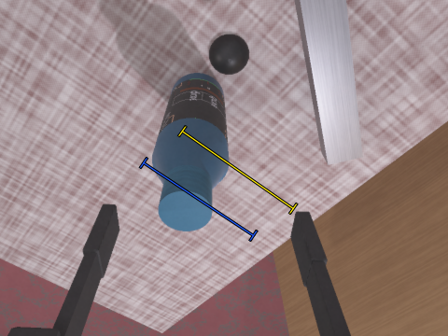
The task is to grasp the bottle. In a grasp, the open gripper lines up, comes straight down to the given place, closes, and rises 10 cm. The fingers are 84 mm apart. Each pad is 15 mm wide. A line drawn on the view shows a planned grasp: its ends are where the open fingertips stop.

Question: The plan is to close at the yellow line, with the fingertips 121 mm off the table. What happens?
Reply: The fingers miss it, and close on air.
